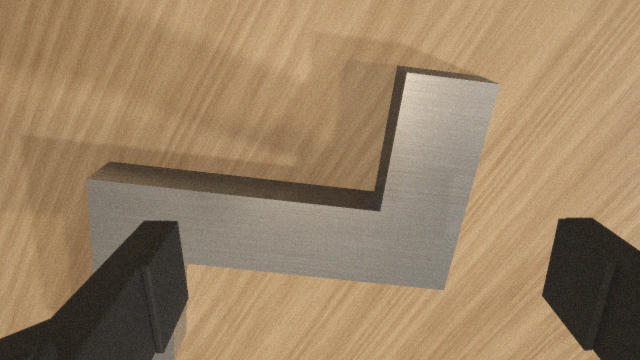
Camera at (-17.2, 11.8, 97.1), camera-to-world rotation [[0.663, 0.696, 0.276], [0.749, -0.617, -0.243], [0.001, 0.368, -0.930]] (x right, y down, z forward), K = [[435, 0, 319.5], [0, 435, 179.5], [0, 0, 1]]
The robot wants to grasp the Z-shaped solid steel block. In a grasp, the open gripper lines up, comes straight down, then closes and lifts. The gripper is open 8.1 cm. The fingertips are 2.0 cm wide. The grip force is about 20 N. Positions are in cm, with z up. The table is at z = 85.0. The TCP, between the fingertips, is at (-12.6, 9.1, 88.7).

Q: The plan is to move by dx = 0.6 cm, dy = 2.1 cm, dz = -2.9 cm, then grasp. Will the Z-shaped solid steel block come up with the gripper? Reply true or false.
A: false
